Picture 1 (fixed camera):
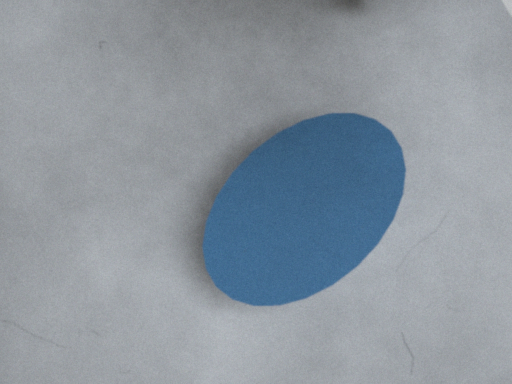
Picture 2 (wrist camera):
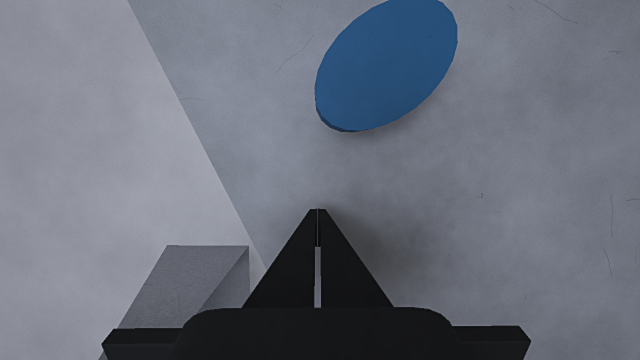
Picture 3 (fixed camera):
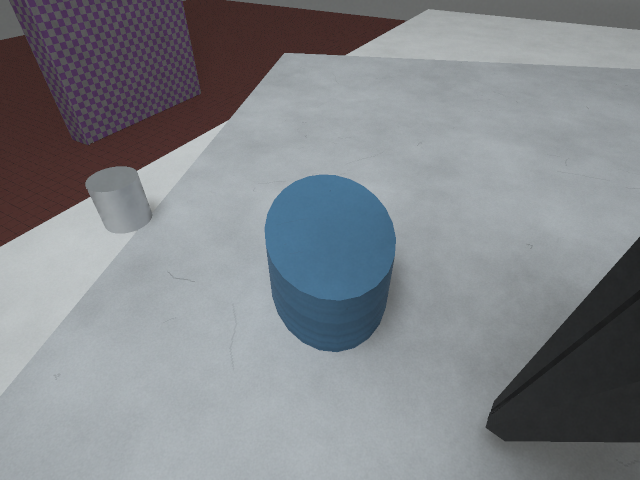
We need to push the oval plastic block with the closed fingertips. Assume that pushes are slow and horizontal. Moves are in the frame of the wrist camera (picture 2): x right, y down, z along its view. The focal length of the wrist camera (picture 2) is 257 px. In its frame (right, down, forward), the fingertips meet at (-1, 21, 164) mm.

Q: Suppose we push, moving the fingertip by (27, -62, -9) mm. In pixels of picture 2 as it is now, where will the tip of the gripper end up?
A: (362, 111)

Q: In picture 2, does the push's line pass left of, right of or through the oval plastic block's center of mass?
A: Through it

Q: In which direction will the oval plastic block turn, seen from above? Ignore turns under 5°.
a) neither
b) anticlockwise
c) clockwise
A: a

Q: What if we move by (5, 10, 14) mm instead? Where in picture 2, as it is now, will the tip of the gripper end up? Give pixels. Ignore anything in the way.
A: (325, 223)

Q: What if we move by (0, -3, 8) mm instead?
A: (317, 206)
